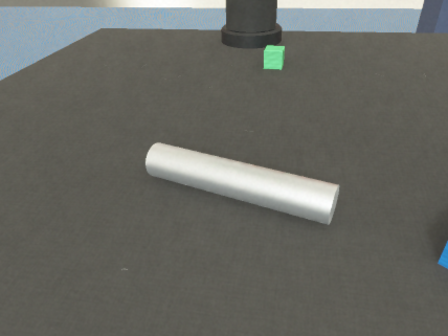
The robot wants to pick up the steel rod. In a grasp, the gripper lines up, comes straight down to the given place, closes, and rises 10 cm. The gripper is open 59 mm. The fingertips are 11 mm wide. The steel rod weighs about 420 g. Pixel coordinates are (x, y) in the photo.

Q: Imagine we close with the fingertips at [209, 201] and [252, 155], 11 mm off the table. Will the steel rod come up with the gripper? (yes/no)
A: yes
